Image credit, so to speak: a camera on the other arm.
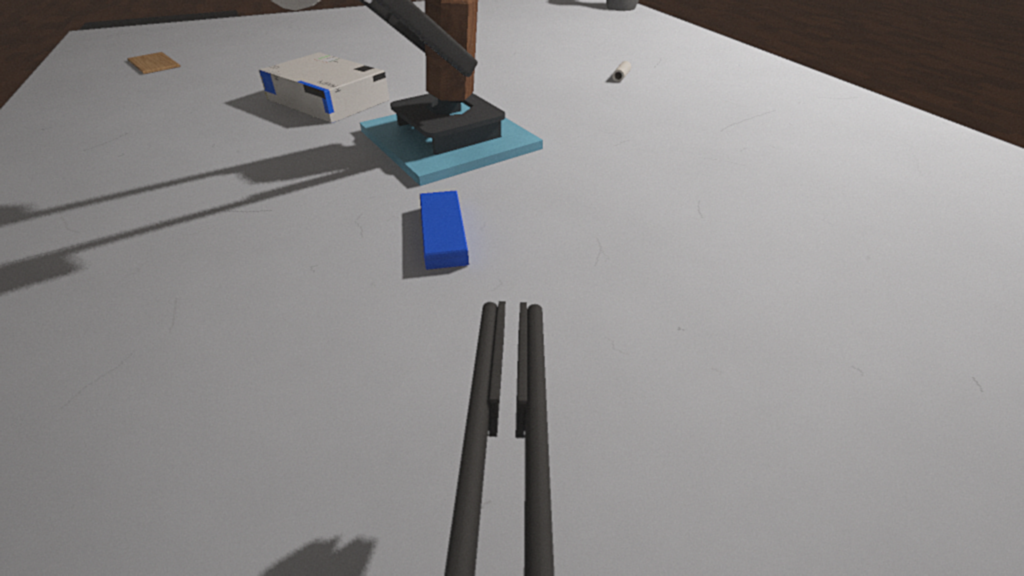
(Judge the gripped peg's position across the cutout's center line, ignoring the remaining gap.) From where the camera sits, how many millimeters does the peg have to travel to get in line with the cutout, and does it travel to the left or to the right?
0.9 mm, to the left
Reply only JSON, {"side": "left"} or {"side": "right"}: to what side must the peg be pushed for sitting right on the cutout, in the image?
{"side": "left"}
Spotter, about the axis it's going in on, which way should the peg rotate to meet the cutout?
Clockwise
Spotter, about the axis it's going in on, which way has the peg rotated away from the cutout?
Counterclockwise
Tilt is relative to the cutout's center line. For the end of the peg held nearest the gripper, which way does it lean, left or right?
right
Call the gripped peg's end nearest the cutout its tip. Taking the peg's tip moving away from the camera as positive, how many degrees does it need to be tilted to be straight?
-2°
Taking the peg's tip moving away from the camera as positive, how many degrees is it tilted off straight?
2°
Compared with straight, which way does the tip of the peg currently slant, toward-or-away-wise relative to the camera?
Away from the camera
